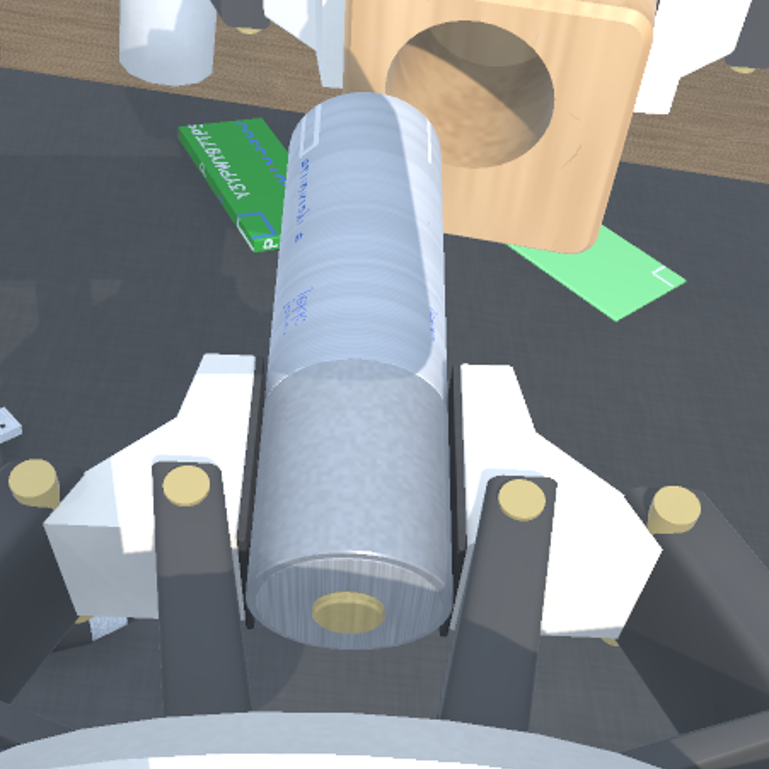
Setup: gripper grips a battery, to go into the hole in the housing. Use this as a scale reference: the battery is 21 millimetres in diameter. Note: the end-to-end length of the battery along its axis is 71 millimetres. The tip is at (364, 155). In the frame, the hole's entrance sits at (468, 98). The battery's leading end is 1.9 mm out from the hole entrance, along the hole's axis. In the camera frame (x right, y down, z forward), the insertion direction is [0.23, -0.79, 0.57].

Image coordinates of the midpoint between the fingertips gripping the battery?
(355, 413)
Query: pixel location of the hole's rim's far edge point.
(446, 164)
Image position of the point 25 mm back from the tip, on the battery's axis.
(360, 285)
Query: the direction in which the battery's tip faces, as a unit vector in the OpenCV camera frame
[0.04, -0.81, 0.58]
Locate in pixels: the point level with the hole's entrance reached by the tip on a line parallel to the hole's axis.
(367, 146)
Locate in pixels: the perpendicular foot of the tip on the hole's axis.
(466, 107)
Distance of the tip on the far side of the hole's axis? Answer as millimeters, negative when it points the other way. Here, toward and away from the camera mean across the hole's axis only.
12
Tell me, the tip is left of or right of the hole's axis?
Left
